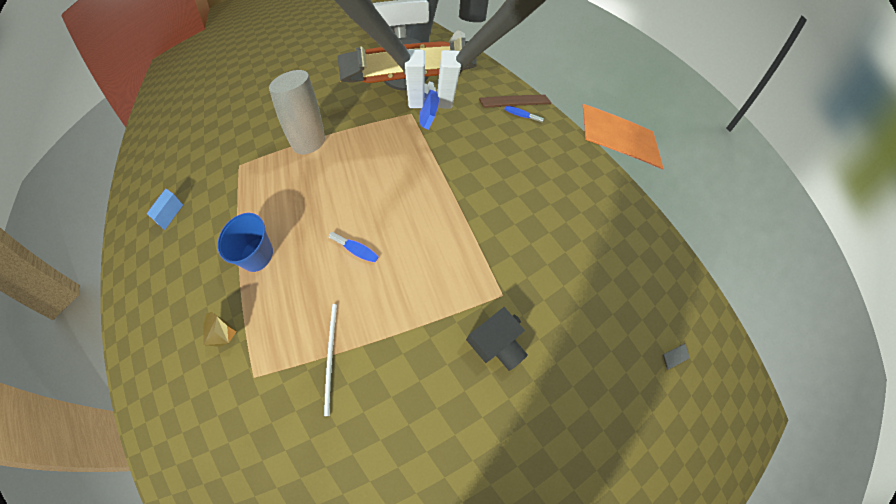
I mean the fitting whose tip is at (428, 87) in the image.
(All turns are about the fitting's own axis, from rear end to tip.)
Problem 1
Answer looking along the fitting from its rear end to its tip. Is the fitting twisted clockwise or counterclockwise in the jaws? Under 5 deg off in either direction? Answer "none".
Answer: Clockwise

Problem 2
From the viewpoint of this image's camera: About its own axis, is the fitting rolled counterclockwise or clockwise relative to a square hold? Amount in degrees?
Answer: 22 deg clockwise

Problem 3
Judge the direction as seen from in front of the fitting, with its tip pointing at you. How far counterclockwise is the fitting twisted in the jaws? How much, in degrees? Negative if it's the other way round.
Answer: 22
